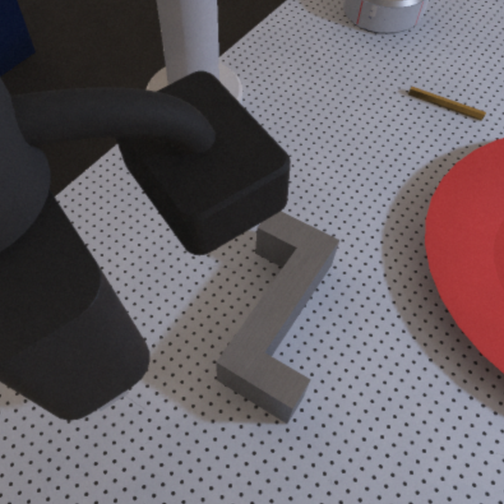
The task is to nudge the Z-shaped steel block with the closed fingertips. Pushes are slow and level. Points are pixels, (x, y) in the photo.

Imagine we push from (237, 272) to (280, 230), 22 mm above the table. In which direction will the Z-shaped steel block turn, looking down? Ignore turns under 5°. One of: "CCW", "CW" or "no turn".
CW
